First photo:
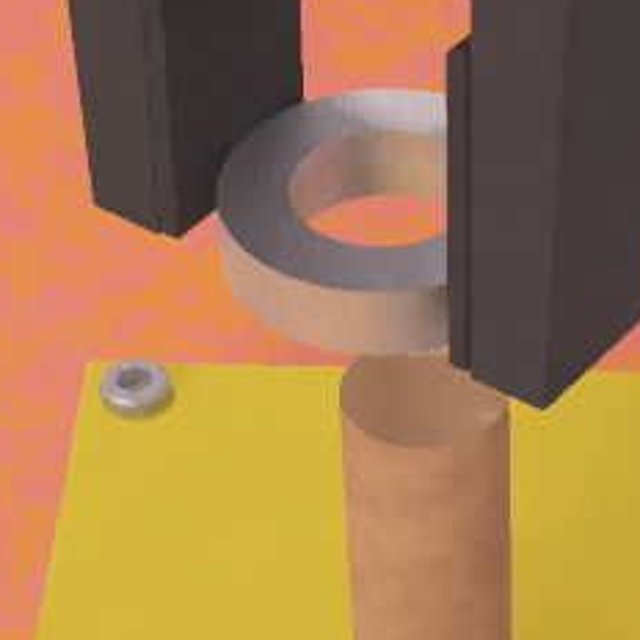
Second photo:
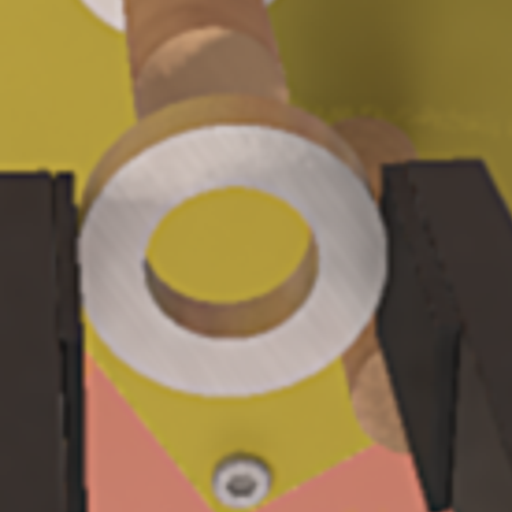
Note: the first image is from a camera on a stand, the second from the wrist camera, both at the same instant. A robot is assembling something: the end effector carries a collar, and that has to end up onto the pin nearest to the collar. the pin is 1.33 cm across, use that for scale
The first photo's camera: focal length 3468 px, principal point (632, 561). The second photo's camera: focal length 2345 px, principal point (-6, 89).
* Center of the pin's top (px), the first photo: (424, 390)
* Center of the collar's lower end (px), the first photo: (387, 252)
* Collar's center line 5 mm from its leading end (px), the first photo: (384, 198)
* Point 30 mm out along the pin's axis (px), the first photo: (413, 74)
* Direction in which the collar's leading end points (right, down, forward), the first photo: [-0.01, 0.73, 0.69]
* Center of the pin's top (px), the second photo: (210, 98)
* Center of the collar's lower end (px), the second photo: (225, 228)
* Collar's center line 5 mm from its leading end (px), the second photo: (230, 258)
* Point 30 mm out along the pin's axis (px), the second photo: (242, 270)
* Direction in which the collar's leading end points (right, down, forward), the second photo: [0.01, -0.42, 0.91]
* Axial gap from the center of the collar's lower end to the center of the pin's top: 16 mm
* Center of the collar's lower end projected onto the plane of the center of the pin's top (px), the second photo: (209, 138)
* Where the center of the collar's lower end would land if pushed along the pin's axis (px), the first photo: (394, 417)
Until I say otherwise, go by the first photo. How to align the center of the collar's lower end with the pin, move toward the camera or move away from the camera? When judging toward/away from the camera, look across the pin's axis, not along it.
Away
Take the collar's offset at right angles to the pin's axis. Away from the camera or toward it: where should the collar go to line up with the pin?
Away from it
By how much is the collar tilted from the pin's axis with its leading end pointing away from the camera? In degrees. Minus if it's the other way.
-1
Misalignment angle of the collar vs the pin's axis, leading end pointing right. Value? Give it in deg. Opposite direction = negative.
0
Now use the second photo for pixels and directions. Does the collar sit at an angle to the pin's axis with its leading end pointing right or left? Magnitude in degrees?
0°
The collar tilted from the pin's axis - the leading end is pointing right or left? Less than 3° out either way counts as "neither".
neither
